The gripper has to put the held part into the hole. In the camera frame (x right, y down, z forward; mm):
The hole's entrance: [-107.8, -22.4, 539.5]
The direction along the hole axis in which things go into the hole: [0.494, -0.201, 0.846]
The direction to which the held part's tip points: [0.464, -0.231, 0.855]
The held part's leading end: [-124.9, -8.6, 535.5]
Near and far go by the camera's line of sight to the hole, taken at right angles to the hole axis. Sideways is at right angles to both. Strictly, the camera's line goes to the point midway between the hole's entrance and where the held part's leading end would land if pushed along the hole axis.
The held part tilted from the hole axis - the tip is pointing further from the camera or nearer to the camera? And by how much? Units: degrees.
further, 1°
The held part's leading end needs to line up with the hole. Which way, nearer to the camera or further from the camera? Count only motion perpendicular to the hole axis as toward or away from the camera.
nearer
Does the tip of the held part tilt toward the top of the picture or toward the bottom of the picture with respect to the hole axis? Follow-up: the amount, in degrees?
up, 2°
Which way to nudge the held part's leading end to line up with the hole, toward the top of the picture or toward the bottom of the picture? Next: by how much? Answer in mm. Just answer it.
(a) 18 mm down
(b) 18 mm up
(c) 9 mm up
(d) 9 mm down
c
